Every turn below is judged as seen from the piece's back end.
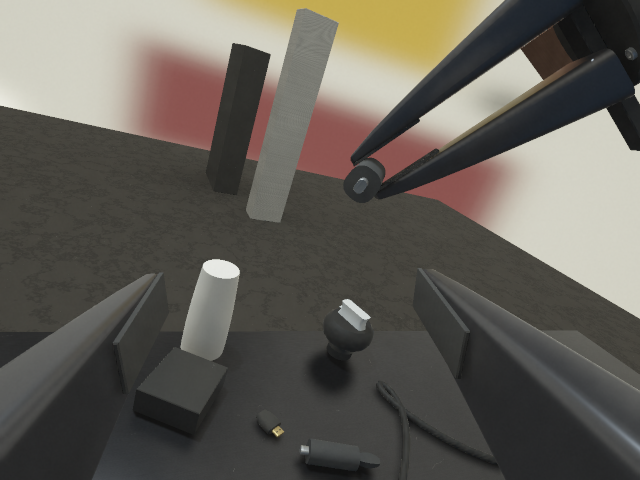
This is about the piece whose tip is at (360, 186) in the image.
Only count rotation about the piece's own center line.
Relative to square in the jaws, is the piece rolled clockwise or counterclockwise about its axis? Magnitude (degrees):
17 degrees clockwise
